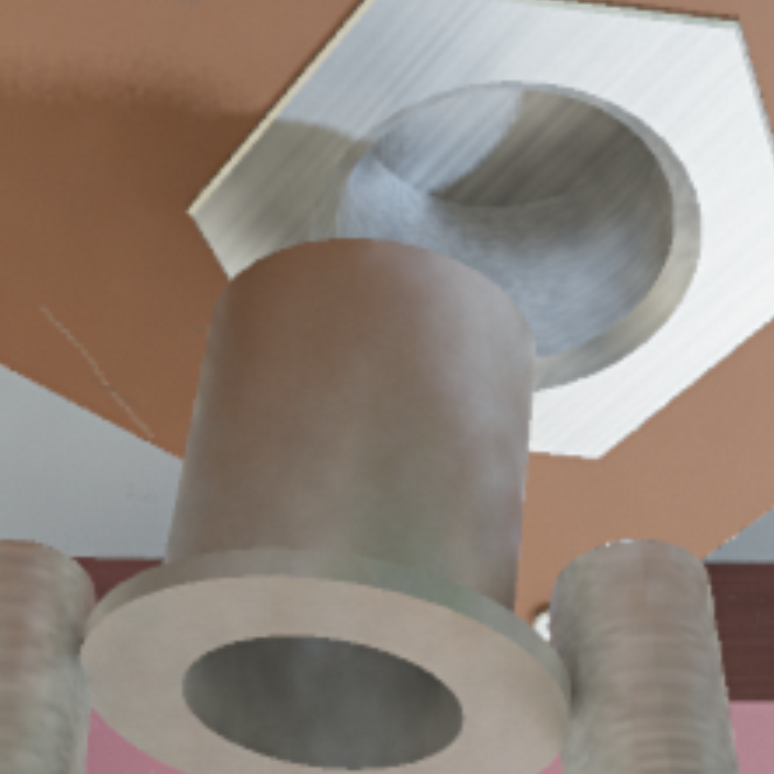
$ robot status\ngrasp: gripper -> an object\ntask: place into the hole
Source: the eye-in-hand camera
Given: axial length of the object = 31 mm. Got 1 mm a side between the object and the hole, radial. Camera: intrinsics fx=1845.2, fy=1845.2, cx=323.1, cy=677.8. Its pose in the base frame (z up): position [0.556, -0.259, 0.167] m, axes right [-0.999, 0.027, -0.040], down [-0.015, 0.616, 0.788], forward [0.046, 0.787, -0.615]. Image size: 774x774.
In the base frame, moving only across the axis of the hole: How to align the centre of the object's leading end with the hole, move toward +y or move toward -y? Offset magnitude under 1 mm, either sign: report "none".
none
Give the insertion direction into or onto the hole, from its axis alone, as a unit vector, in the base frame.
[0.00, 0.00, -1.00]
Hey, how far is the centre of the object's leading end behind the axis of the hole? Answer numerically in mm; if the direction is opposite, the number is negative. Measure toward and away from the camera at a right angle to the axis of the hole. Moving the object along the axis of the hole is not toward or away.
0
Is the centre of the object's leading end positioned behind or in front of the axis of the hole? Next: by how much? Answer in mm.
0 mm
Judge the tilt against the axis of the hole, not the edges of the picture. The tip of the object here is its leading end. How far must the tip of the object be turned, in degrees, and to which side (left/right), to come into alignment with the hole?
5 degrees, left
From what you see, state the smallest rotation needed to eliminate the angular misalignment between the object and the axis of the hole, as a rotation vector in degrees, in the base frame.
[10, -5, 0]
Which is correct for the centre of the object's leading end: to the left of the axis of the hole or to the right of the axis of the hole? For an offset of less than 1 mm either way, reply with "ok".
left
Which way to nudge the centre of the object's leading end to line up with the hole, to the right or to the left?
right
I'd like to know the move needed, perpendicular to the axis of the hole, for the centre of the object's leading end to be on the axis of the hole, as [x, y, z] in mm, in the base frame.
[-10.2, -0.6, 0.0]
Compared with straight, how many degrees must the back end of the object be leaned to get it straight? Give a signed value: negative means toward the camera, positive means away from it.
-10°
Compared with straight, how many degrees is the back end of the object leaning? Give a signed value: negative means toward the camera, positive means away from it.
+10°
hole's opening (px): [504, 251]
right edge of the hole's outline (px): [675, 248]
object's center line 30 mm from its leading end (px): [323, 696]
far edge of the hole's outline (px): [499, 377]
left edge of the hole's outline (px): [334, 253]
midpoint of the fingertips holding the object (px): [323, 595]
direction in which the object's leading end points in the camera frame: [0.12, -0.87, 0.47]
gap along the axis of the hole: 11 mm
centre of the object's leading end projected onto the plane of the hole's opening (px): [375, 256]
